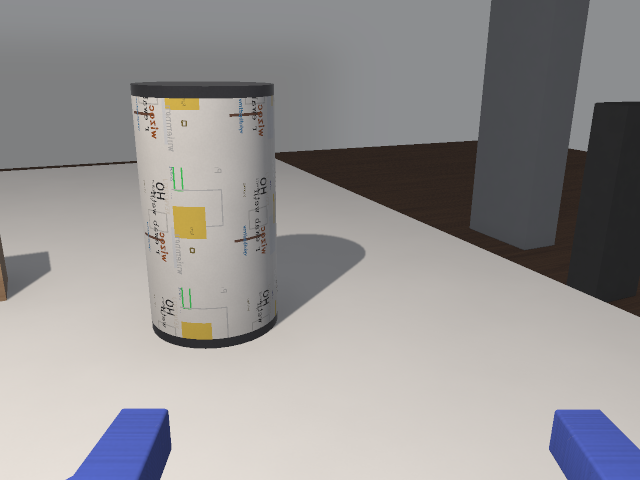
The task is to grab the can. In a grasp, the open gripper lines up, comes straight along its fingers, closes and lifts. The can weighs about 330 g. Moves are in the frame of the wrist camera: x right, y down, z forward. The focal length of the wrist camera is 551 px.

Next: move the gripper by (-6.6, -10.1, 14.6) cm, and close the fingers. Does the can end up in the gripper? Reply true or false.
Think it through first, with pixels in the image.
Open fingertips: (112, 105) and (278, 106)
Their height above the table: 11.2 cm
Way in: clear.
The fingers overlap it by 2.7 cm from their tips.
Width at the pads: 6.4 cm
Once gripped, the pads press on it about 15° from head-on.
Weight: about 330 g
Center of mass: (210, 208)
The pads can hold that.
Answer: true
